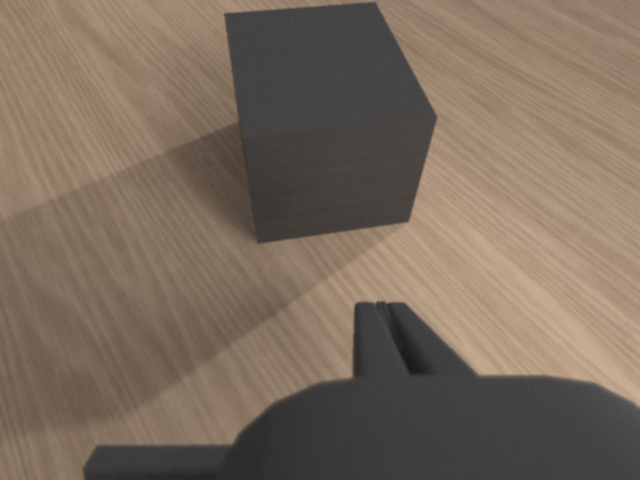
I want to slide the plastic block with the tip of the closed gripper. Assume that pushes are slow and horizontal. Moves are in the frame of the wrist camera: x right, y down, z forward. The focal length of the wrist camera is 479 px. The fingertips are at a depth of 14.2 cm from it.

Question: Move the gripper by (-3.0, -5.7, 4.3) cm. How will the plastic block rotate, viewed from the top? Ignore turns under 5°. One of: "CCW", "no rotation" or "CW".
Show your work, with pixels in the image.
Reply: The push goes from (379, 327) to (287, 157).
In the image, it goes mostly up.
The center of mass is at (318, 119). Projected to the push's height, it's at (317, 125).
The push's line passes left of the center of mass.
Pushing up, left of the center of mass, turns it clockwise.
Answer: CW
